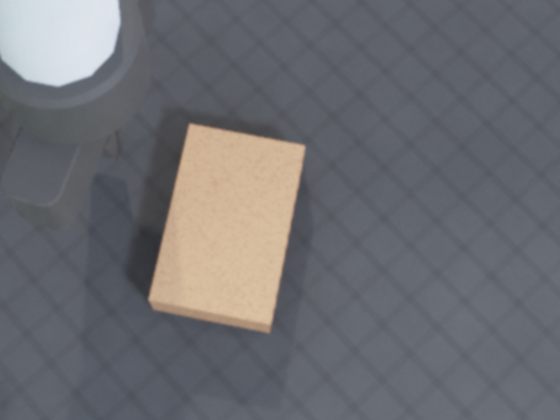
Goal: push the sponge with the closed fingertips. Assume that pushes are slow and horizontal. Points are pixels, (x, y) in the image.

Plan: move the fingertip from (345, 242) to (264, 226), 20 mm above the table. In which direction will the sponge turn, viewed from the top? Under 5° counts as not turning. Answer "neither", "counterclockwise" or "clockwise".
neither
